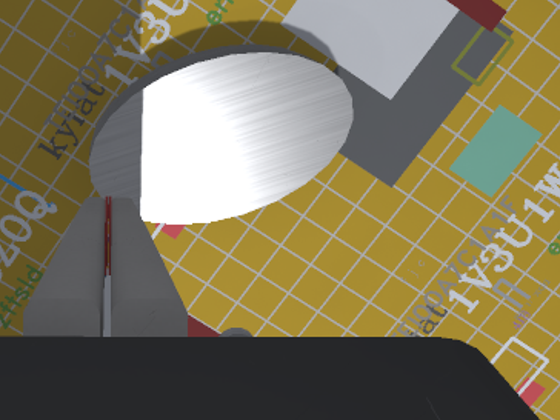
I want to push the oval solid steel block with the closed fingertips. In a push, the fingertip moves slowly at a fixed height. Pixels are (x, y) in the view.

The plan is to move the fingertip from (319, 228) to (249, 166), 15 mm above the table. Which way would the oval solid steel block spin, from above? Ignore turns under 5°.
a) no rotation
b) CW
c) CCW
a
